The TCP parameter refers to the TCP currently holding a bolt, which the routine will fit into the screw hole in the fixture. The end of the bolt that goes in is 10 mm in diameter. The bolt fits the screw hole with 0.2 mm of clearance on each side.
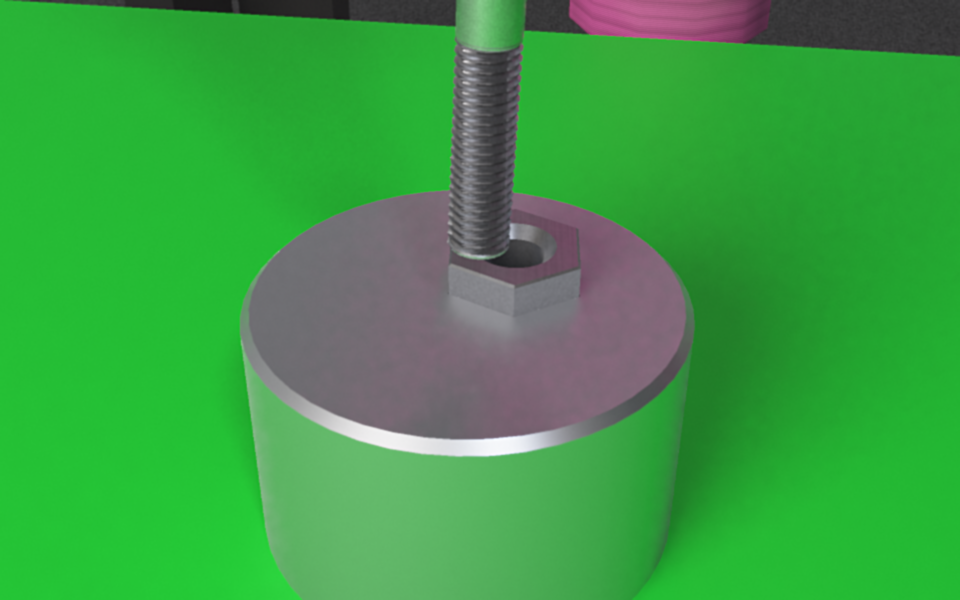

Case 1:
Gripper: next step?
Swing the bolt's top 2° left, pivoting on its leading end. Shift the bolt 6.0 mm right and 15.9 mm away from the camera. Then slide it straight in.
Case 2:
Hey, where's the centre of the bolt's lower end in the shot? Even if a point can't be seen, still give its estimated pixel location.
(478, 244)
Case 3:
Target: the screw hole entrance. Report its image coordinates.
(514, 245)
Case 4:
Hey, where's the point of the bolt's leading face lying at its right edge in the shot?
(508, 245)
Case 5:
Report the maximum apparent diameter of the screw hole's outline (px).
60
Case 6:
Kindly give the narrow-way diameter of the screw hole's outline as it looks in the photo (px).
32
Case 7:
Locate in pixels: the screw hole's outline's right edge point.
(545, 245)
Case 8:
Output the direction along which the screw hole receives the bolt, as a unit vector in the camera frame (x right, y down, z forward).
[0.00, 0.82, 0.57]
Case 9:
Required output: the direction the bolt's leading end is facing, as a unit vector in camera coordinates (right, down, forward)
[-0.05, 0.83, 0.56]
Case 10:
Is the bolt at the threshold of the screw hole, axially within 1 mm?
No
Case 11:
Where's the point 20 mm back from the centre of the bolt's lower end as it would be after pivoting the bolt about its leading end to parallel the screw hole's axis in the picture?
(479, 129)
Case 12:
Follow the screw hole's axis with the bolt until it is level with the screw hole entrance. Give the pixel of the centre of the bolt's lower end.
(478, 296)
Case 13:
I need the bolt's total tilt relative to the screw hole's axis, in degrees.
2
